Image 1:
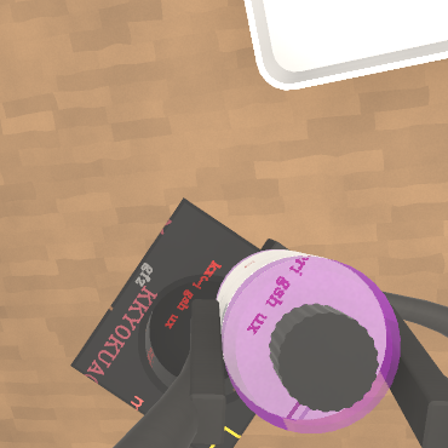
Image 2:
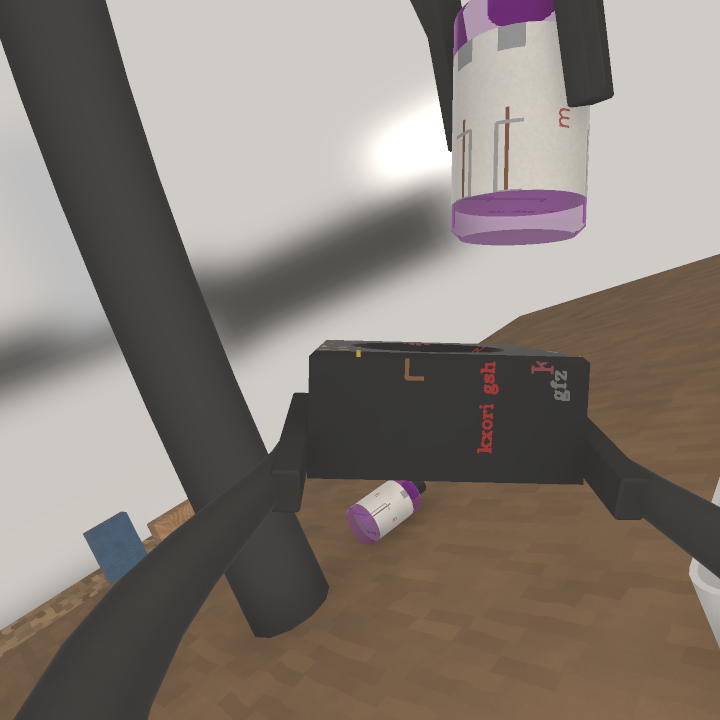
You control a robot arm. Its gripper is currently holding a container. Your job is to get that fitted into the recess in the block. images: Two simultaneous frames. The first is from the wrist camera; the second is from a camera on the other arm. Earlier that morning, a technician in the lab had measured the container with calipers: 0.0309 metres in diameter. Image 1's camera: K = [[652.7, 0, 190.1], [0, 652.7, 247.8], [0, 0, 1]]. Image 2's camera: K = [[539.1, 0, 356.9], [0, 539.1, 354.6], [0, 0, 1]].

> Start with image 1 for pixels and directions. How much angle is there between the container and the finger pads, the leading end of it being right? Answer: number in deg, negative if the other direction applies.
0
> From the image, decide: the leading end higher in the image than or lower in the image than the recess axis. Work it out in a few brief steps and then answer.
Leading end at (276, 310), recess at (204, 341)
Gap along the axis ≈ 27.2 mm
Pushed straight in, it lands at (263, 300)
Its miss has a component of 40.7 px up in the image
Scale that way ≈ 3.41 px/mm
Offset = 40.7 / 3.41 = 11.9 mm
So: Higher
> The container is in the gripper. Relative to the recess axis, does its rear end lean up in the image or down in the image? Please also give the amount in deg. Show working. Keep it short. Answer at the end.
Leading end at (276, 310)
50 mm back along its center line: (311, 345)
If it were straight, that would be at (315, 340)
The difference has a component of 5.5 px down in the image
At about 5.71 px/mm, that's 5.5 / 5.71 = 1.0 mm
Its rear end leans asin(1.0 / 50) = 1° that way, so its leading end points up in the image
So: Down, 1°
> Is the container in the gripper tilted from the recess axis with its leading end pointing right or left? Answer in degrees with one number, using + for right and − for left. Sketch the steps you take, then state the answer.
Leading end at (276, 310)
50 mm back along its center line: (311, 345)
If it were straight, that would be at (315, 340)
The difference has a component of 3.8 px left
At about 5.71 px/mm, that's 3.8 / 5.71 = 0.7 mm
Its rear end leans asin(0.7 / 50) = 1° that way, so its leading end points right
So: 1
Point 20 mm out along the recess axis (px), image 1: (206, 352)
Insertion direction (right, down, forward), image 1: [-0.01, -0.01, 1.00]
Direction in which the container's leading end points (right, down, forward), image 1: [0.01, -0.03, 1.00]
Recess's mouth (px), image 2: (426, 347)
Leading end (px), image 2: (516, 238)
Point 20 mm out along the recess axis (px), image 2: (429, 268)
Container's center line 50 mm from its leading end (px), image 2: (521, 21)
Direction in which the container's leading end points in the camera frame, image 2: [0.00, 1.00, 0.07]
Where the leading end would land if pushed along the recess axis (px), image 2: (510, 351)
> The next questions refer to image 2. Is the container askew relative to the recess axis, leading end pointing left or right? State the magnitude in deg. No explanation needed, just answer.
Right, 1°
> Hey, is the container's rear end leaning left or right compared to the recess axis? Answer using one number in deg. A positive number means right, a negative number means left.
-1
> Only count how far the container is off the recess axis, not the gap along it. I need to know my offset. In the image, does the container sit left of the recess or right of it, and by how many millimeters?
Right of it, 20.7 mm
